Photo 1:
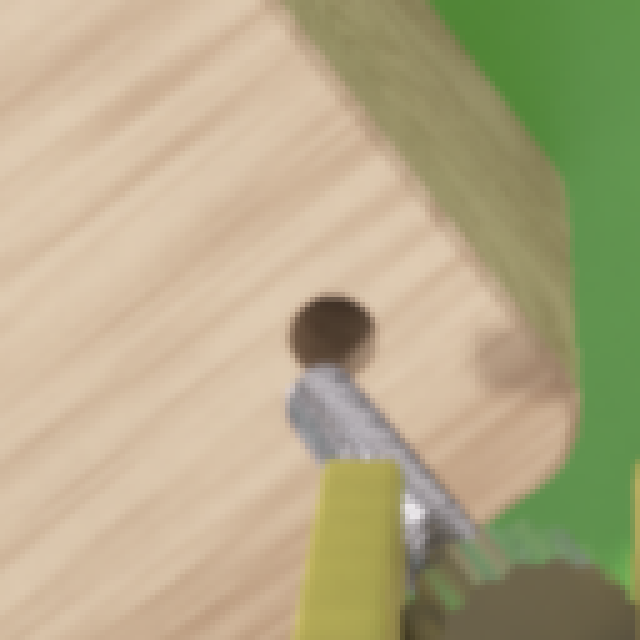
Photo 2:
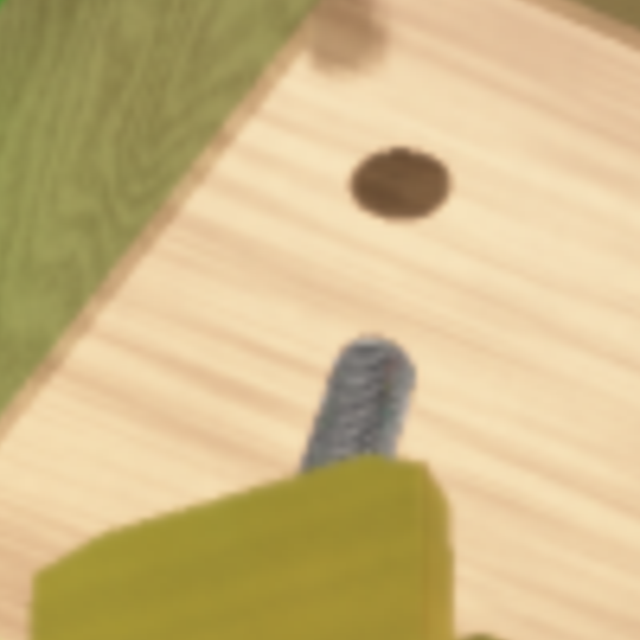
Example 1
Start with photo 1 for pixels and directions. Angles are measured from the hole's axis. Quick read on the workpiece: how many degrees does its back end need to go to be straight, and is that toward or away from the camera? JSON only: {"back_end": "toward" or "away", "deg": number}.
{"back_end": "away", "deg": 5}
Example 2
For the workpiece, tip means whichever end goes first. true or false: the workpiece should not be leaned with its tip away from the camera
true
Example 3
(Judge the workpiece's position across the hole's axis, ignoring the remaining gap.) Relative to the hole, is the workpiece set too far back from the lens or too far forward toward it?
Too far forward toward the lens, 1.1 mm.
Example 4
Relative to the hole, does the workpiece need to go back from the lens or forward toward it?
Back from the lens, 1.1 mm.
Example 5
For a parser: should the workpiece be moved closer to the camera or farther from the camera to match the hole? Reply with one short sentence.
It should be moved farther from the camera.
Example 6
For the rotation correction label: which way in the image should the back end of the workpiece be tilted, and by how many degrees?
Left, 20°
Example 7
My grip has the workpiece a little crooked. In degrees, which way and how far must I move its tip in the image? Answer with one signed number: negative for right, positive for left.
-20°
